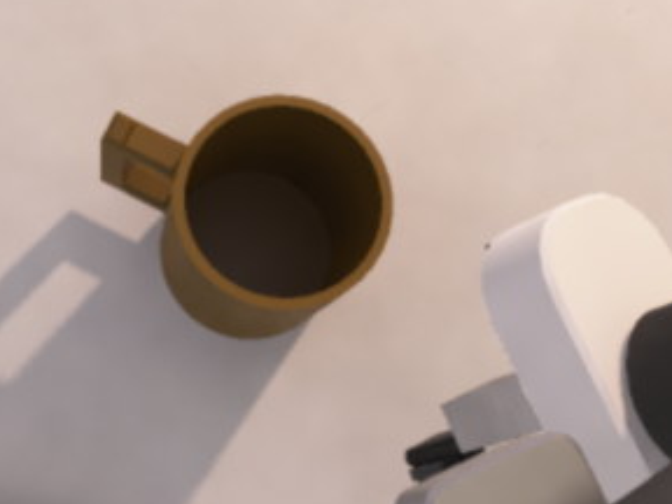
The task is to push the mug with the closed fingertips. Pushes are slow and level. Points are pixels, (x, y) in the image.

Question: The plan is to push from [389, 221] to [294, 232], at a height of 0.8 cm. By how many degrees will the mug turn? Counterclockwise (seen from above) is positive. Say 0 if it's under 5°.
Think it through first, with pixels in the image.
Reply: In the image, it goes mostly left.
The center of mass is at [245, 223]. Projected to the push's height, it's at [236, 239].
The push's line passes through the center of mass.
Pushing left, through the center of mass, slides it with almost no turn.
Answer: 0
